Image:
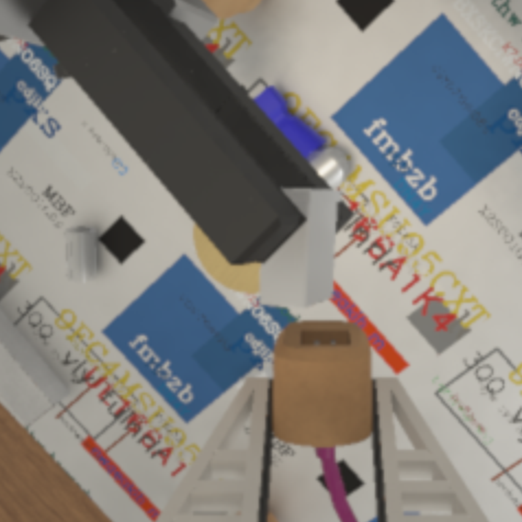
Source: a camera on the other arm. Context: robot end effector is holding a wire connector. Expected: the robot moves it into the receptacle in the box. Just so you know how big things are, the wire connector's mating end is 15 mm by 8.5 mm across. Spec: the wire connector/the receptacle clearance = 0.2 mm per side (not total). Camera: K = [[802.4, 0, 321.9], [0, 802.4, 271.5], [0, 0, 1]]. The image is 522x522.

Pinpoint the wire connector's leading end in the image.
[297, 301]
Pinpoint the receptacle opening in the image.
[325, 337]
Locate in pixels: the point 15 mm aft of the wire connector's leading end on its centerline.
[300, 214]
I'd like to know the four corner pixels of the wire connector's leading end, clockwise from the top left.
[257, 304], [289, 294], [333, 298], [305, 309]
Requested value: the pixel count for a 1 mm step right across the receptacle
5.5
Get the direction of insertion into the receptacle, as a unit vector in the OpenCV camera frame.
[0.00, 0.99, 0.10]
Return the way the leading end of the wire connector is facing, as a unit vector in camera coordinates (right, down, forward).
[-0.04, 0.99, 0.11]
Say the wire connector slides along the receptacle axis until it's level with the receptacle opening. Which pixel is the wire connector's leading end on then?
[297, 341]
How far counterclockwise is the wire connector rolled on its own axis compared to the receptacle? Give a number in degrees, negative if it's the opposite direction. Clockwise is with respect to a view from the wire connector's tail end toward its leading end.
-19
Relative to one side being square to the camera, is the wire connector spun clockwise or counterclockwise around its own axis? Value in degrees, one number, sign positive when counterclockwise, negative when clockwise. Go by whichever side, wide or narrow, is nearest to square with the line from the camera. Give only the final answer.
-20
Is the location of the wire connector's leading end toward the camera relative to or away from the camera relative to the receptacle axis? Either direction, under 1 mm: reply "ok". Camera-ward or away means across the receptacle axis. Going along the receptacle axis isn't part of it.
toward
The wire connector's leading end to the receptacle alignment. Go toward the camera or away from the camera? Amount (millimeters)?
away, 4.5 mm
